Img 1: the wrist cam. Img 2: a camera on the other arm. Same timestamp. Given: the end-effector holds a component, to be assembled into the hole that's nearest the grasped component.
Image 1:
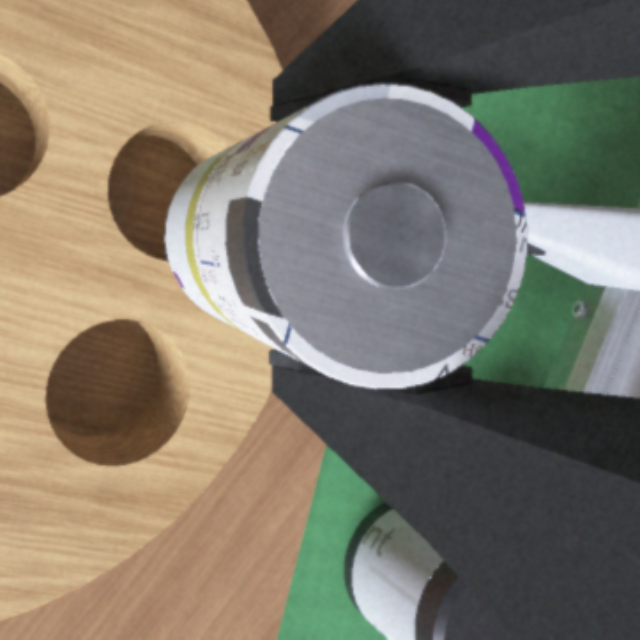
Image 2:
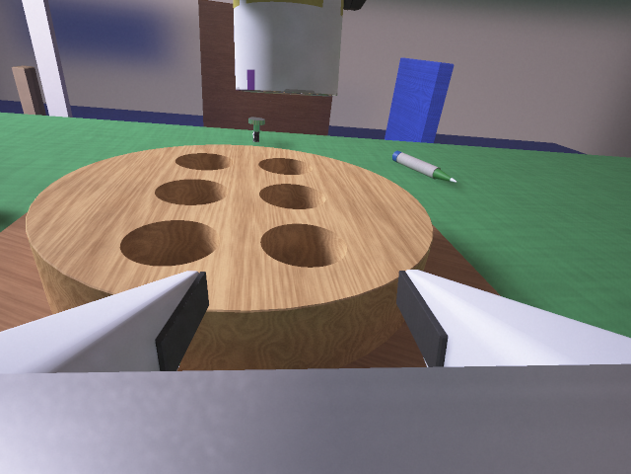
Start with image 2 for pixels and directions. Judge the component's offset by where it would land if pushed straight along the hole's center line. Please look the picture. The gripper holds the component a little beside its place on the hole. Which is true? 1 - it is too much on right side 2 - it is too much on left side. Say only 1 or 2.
2

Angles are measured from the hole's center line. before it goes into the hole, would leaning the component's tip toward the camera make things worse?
yes

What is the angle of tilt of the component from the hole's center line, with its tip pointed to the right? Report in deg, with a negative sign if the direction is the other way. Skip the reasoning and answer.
3.1

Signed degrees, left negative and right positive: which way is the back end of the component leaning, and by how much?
-3.1°

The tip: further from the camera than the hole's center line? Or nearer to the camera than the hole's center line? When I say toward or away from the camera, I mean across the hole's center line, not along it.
nearer

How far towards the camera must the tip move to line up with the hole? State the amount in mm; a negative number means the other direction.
-2.5

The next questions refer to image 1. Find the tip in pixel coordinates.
(254, 235)

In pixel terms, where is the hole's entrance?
(177, 191)

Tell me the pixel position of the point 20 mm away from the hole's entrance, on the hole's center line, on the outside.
(202, 187)

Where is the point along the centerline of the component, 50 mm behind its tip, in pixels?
(355, 235)

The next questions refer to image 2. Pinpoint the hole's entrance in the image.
(304, 243)

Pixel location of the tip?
(287, 93)

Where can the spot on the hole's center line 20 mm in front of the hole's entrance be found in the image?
(308, 198)

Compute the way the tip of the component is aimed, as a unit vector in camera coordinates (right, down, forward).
[-0.05, 0.93, 0.36]

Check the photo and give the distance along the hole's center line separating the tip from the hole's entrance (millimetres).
57.0 mm

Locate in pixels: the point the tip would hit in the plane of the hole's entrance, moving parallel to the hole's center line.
(277, 244)

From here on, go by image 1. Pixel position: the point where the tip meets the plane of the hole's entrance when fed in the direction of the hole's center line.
(169, 234)
